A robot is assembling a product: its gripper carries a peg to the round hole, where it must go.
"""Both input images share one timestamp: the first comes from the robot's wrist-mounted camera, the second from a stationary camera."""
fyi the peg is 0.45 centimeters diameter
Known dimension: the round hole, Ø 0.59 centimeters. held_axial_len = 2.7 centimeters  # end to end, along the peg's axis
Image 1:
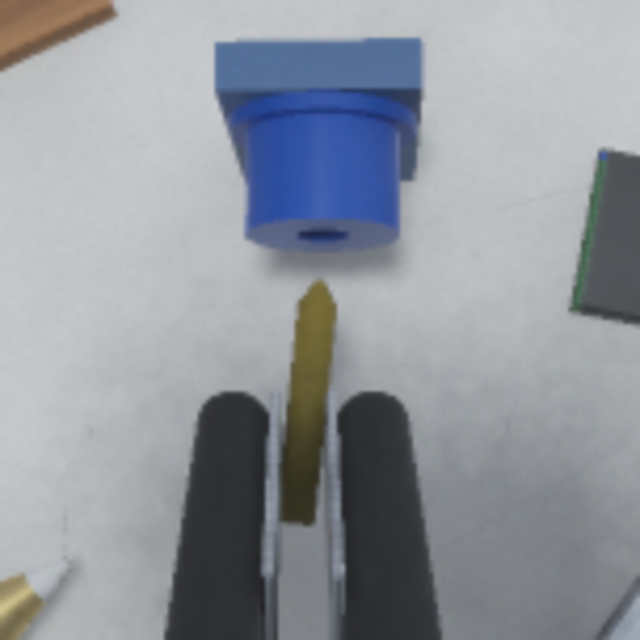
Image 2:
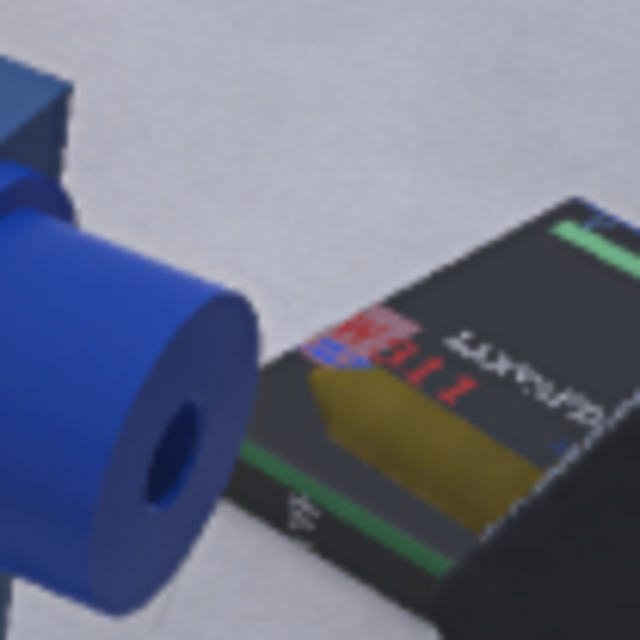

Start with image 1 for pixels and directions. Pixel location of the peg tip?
(319, 280)

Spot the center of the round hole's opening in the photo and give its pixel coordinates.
(322, 235)

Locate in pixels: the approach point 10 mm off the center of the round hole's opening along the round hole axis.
(323, 319)

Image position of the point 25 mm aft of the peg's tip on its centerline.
(297, 501)

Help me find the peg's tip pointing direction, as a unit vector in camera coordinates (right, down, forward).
[0.10, -0.99, 0.10]

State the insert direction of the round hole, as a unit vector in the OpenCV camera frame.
[0.00, -0.97, 0.26]

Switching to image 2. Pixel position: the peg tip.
(313, 374)

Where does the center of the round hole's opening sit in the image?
(176, 455)

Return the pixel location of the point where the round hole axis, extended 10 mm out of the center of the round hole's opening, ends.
(345, 526)

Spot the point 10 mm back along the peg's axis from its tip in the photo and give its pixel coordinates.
(473, 479)

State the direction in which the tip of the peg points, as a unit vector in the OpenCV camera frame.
[-0.74, -0.49, 0.46]

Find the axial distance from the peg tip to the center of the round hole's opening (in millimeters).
7 mm

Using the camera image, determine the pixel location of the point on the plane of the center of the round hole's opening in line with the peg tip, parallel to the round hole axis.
(193, 326)

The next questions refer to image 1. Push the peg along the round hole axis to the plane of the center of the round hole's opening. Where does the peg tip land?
(319, 220)

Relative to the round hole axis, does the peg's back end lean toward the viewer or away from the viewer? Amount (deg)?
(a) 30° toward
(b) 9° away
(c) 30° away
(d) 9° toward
b

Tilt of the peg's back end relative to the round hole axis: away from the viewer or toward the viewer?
Away

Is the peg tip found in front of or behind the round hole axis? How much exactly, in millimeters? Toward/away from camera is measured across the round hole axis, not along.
In front, 8 mm

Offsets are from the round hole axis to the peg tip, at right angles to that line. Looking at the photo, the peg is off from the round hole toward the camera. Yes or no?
Yes

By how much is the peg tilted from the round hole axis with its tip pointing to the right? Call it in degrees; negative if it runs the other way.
+6

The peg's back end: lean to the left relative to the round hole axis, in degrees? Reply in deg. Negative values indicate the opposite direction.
+6
